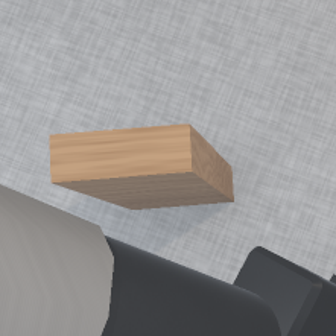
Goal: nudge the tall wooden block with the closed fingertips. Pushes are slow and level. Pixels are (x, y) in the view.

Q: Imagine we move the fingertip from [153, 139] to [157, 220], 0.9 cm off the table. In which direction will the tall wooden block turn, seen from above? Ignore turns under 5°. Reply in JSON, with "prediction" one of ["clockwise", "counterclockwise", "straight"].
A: {"prediction": "counterclockwise"}
